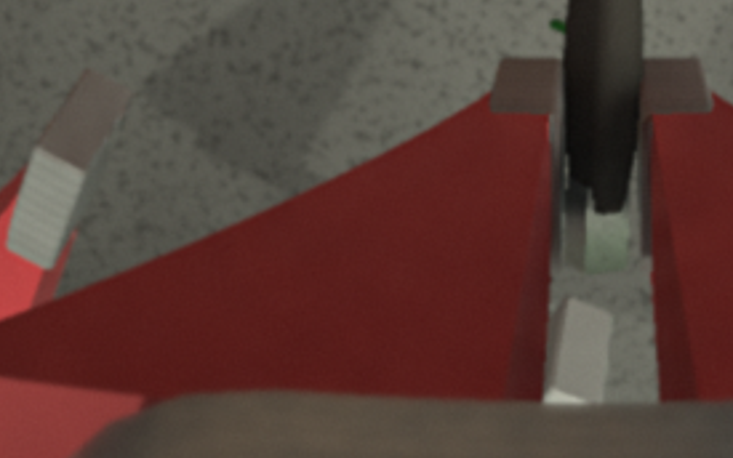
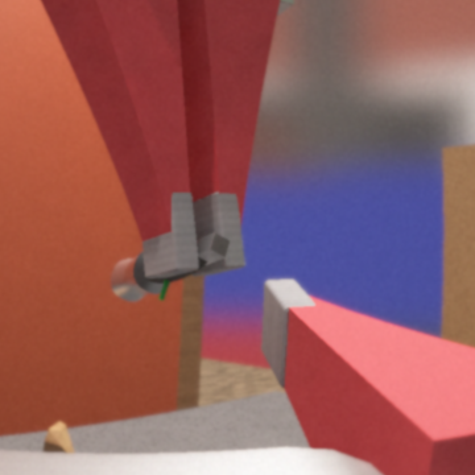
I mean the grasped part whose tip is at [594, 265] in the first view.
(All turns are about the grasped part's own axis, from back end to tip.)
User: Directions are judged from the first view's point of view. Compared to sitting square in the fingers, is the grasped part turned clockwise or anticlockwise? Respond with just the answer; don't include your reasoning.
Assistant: anticlockwise
